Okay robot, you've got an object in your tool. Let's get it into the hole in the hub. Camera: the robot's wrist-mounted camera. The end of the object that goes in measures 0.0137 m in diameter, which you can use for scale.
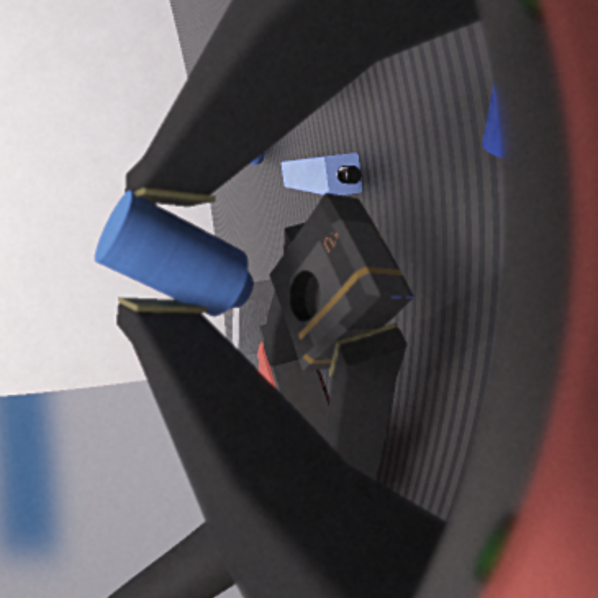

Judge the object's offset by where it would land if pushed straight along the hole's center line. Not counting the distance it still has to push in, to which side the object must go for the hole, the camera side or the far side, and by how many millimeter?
To the camera side, 7 mm.
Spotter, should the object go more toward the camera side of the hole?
Yes
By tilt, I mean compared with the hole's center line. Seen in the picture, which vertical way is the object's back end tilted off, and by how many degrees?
Up, 21°
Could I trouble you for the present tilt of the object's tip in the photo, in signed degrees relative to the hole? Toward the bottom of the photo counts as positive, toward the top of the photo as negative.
+21°
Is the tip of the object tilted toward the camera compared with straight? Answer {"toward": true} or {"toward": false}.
{"toward": false}
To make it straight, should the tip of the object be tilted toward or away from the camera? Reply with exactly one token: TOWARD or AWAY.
TOWARD
